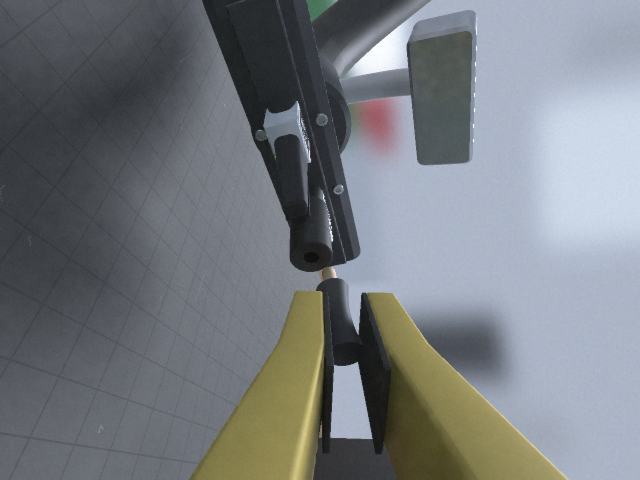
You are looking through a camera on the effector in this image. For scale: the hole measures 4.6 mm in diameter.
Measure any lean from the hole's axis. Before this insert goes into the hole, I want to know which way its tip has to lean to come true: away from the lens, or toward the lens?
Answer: Toward the lens
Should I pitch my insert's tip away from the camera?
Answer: No.
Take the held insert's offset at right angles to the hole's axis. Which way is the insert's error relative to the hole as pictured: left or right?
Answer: Right
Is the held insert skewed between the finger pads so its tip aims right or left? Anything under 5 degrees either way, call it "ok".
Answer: left
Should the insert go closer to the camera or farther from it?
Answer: Closer
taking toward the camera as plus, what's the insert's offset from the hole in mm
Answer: -6.0 mm
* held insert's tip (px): (328, 271)
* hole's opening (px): (311, 257)
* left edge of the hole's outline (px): (303, 258)
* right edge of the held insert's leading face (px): (334, 271)
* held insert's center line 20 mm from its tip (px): (339, 322)
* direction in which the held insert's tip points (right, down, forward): [-0.13, -0.60, 0.79]
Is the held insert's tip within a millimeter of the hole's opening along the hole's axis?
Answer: yes
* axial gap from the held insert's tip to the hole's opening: 0.7 mm
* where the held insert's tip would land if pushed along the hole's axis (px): (328, 270)
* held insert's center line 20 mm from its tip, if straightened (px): (333, 325)
